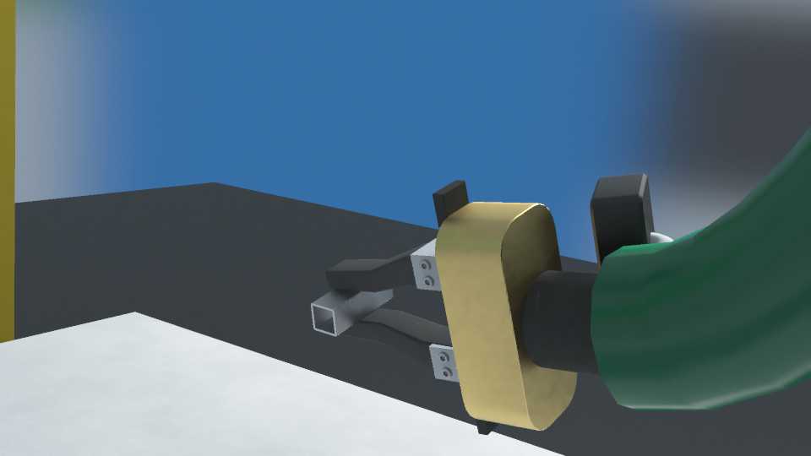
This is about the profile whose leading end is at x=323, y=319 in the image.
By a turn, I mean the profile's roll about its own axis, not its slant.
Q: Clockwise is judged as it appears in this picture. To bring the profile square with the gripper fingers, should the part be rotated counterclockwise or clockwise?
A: counterclockwise
